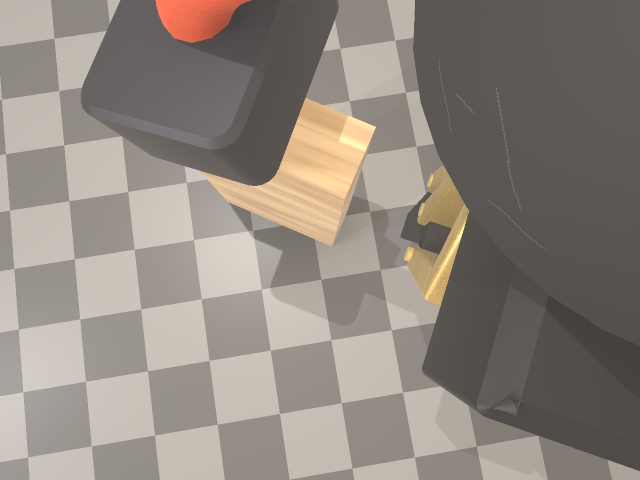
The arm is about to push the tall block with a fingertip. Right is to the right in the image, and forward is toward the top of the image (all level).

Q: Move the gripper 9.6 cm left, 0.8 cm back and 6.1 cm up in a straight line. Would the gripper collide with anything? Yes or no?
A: Yes
